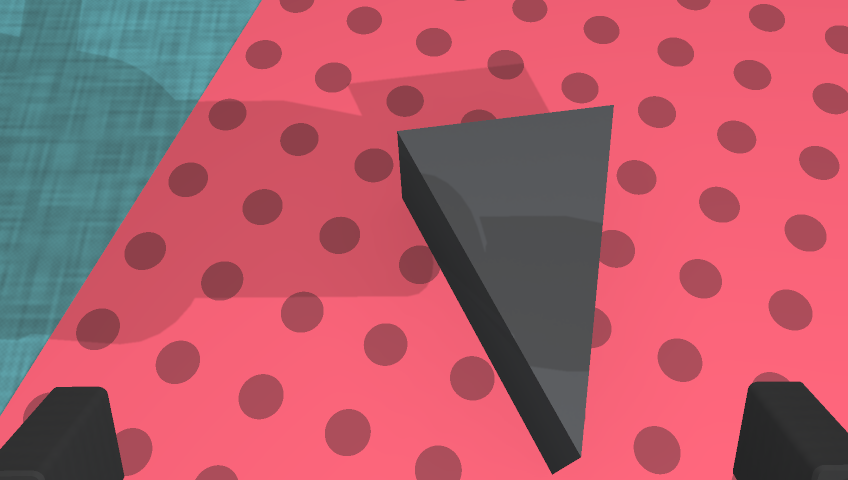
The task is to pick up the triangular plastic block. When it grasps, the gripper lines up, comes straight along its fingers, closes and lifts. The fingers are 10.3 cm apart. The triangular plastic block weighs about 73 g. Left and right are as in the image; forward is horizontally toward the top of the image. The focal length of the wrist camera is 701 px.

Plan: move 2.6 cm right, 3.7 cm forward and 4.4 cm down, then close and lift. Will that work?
Yes

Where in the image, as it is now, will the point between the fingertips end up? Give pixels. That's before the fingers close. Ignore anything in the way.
(534, 305)

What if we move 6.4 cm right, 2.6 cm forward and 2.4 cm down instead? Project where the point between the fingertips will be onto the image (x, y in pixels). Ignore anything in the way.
(732, 323)

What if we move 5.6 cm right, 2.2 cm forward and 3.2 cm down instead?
(681, 349)

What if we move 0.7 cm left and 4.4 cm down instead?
(397, 462)

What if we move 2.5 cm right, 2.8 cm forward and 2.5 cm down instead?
(545, 315)

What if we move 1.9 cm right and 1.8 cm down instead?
(528, 445)

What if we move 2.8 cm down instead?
(427, 452)
